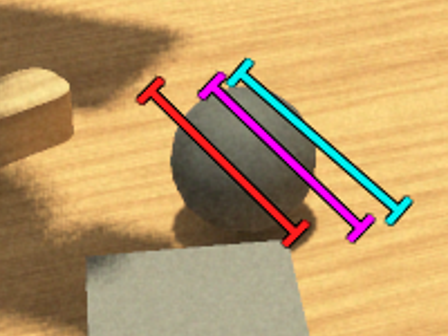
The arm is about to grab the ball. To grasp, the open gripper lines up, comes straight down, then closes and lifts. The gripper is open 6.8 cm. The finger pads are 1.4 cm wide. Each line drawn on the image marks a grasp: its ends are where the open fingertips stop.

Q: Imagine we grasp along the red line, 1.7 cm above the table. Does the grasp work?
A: Yes
